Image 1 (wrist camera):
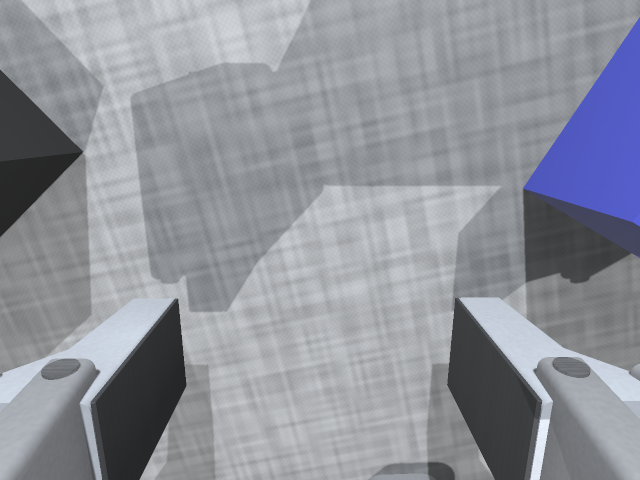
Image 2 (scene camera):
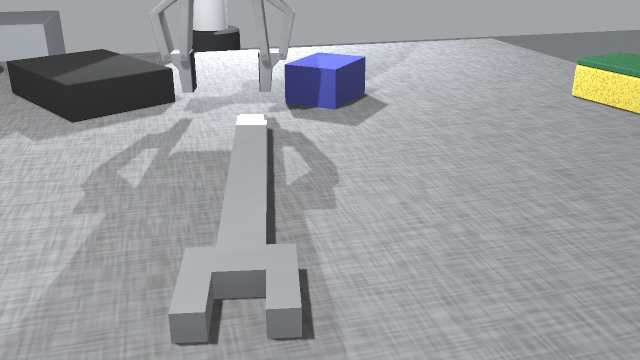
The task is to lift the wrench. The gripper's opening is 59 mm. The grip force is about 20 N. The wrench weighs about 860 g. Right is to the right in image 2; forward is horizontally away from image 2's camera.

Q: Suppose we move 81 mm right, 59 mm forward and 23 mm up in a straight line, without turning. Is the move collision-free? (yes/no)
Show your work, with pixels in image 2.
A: Path of the gripper's tip: (227, 89) to (316, 52)
Height above the table: 22 mm to 45 mm
After 24 mm, a finger hits the plastic block at (296, 65).
Answer: no
